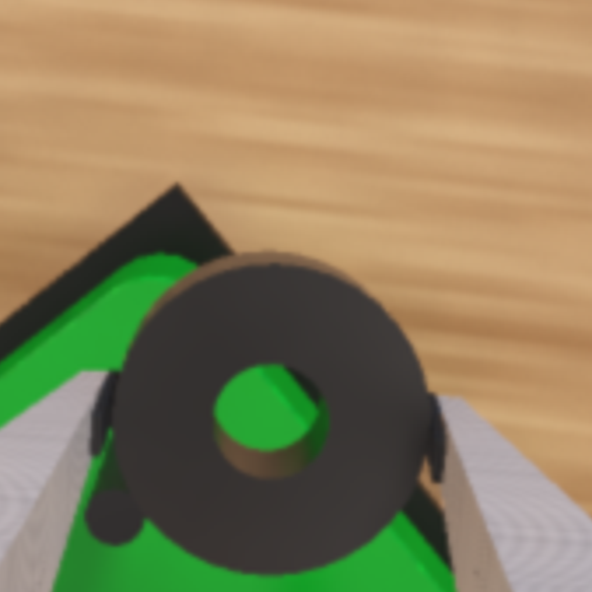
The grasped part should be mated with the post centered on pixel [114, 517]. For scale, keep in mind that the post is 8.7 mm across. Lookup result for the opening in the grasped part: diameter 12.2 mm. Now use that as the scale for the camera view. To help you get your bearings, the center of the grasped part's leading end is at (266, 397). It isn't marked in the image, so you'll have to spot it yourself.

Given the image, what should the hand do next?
Tilt the grasped part's back end 8° to the far side, pivoting on its leading end. Move the grasped part 15.6 mm left and 34.6 mm to the far side. Then push it straight on.
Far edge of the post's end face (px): (108, 545)
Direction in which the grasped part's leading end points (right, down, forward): [0.02, -0.16, 0.99]
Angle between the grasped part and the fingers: 8°
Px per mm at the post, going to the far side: 6.5
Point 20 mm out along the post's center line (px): (96, 576)
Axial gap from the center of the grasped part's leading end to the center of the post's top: 37.5 mm
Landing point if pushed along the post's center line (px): (273, 312)
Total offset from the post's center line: 38.0 mm
